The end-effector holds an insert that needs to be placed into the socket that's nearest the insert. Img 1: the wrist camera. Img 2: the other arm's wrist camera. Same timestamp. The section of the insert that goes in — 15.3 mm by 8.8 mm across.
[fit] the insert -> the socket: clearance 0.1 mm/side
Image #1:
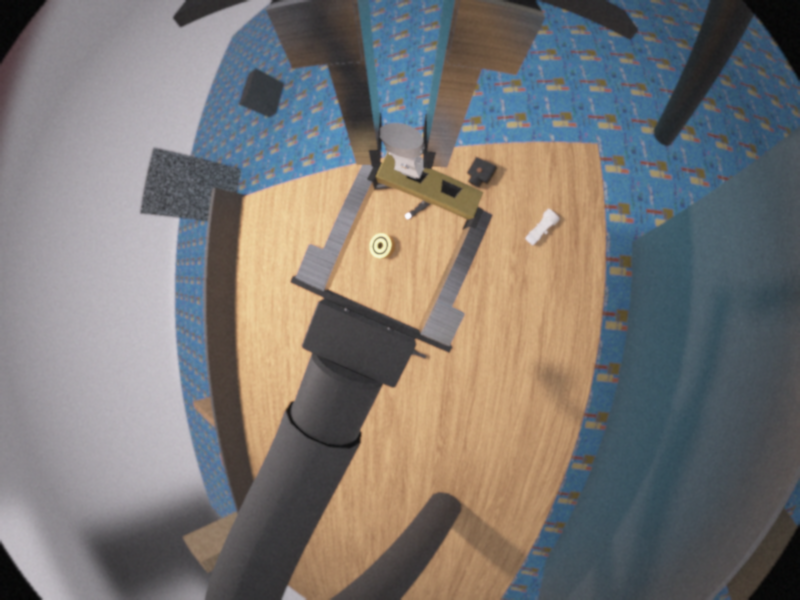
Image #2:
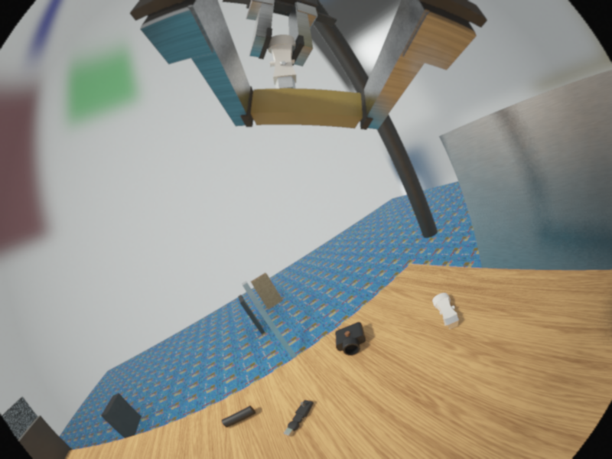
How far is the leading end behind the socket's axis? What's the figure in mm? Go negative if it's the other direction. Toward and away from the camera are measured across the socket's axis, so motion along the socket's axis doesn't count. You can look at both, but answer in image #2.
+1
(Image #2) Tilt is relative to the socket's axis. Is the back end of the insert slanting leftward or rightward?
It slants leftward.
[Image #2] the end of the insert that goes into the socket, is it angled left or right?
right
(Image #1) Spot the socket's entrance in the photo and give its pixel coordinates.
[416, 175]
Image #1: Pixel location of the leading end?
[411, 170]
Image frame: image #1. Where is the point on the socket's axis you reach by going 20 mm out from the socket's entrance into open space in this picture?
[417, 167]
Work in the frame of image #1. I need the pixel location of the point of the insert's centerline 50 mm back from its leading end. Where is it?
[403, 142]
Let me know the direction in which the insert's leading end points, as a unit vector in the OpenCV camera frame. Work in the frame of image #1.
[0.14, -0.15, 0.98]
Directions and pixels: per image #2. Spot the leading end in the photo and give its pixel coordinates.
[286, 90]
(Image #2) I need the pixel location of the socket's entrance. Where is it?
[290, 95]
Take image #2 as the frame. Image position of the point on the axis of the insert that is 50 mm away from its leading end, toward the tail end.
[281, 46]
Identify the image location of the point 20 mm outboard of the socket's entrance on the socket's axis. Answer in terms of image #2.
[292, 75]
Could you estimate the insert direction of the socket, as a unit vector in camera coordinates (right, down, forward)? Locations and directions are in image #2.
[-0.02, 1.00, 0.06]
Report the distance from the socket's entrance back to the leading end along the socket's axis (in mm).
5 mm
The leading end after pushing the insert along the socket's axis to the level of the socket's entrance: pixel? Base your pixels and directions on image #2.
[285, 96]
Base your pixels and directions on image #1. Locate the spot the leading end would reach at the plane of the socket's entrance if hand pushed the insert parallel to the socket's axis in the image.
[411, 172]
